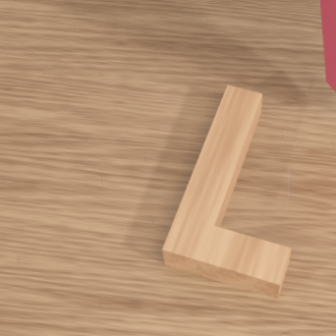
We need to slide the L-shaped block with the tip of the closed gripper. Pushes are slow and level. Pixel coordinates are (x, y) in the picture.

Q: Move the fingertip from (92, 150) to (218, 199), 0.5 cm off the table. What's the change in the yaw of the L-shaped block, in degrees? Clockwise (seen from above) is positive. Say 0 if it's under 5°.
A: 0
